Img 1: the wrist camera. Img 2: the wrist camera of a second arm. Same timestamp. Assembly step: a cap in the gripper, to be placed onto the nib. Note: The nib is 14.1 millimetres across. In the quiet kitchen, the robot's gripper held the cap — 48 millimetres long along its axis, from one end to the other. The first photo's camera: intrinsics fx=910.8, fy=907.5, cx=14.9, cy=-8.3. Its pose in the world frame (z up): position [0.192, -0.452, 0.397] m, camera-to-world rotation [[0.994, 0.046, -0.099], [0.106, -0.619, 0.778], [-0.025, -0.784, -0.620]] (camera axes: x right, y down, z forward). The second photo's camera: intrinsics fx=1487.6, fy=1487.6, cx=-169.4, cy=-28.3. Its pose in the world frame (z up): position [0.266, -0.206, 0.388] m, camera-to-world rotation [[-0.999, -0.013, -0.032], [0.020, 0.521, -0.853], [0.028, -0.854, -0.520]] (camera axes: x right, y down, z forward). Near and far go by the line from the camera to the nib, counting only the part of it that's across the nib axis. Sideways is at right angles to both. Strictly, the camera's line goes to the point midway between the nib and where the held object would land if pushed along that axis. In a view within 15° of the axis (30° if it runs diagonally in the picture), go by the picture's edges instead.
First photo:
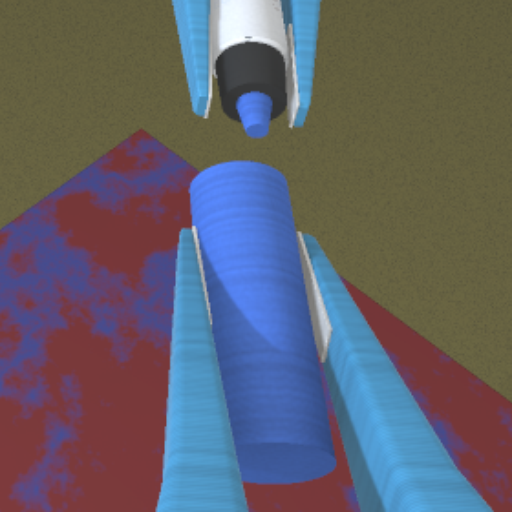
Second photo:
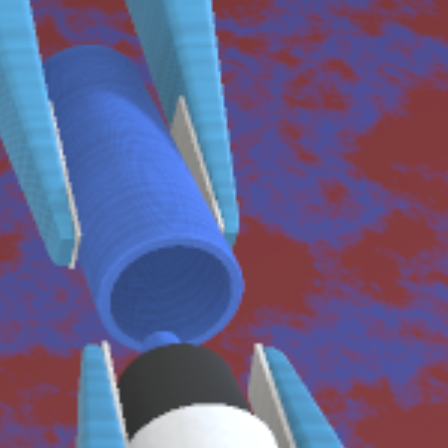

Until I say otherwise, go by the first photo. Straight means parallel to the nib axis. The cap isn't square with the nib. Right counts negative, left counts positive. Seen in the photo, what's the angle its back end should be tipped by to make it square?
2°
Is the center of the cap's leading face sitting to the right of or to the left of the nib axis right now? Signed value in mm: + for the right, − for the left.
-5
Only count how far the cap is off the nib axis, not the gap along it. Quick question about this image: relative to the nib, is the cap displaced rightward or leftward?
It's displaced leftward.
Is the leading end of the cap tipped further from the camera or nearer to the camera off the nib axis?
nearer
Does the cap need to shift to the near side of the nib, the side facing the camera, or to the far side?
near
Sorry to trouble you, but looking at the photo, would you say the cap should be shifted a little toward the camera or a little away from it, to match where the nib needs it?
toward
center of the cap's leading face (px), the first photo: (237, 187)
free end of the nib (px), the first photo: (257, 131)
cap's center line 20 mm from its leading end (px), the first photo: (250, 287)
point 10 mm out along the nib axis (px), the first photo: (261, 173)
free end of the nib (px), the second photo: (160, 345)
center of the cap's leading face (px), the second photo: (170, 296)
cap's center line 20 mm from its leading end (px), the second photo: (130, 203)
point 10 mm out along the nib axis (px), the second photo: (141, 288)
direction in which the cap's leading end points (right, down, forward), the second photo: [0.06, 0.42, -0.90]
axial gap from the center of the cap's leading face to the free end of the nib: 12 mm
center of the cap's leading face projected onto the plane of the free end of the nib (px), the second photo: (194, 363)
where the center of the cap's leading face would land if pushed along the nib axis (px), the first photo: (233, 137)
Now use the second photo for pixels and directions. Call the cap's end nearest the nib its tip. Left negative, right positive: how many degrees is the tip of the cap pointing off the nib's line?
3°
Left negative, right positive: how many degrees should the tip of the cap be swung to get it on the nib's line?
-3°
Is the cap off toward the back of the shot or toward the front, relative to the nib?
Toward the back
